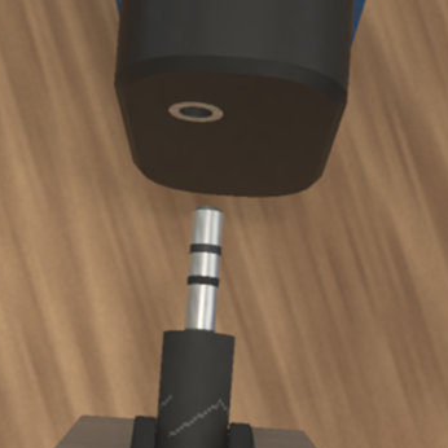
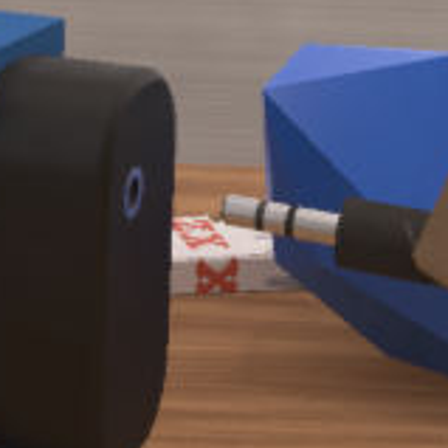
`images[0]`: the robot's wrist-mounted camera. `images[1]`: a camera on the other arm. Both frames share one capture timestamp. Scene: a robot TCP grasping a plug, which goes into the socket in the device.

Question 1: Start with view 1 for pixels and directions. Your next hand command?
Move the plug 2.2 mm to the left and 0.9 mm toward the viewer. Then guide it straight in.
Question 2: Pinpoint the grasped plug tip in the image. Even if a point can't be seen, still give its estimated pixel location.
(208, 208)
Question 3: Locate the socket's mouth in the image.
(195, 111)
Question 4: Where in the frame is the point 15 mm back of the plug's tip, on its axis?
(198, 343)
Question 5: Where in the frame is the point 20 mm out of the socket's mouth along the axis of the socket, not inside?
(183, 292)
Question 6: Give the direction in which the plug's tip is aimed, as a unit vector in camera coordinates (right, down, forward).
[0.07, -1.00, 0.00]
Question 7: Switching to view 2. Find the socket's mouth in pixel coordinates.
(133, 192)
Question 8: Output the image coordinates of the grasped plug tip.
(223, 208)
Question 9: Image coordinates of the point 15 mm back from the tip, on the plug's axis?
(352, 233)
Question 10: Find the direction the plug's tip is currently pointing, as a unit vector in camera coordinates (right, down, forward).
[-0.91, -0.11, 0.40]
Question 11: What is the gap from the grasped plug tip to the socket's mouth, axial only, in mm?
10.4
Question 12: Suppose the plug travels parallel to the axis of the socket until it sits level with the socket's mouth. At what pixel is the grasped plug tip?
(139, 195)
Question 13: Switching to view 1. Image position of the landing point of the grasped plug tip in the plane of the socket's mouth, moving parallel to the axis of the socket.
(215, 116)
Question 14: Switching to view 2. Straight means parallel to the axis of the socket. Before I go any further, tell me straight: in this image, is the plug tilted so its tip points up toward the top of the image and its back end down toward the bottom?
Yes
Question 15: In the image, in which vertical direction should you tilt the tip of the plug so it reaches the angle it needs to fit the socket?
Down
